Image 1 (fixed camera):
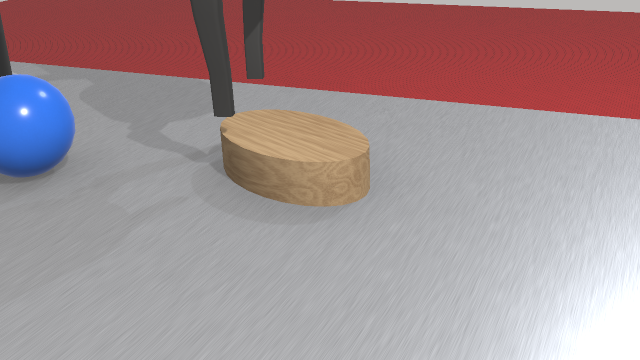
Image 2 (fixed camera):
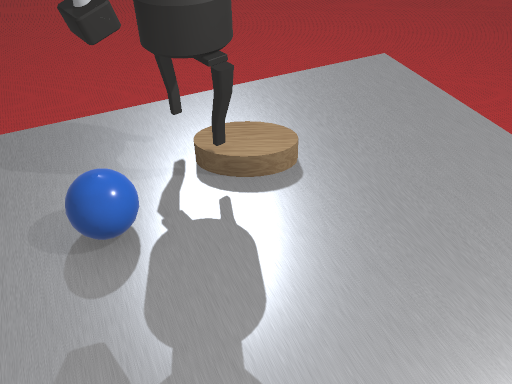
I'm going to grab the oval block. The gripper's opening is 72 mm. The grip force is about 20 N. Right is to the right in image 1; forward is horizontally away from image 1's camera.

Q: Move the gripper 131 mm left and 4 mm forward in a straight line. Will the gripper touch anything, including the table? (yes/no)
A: yes
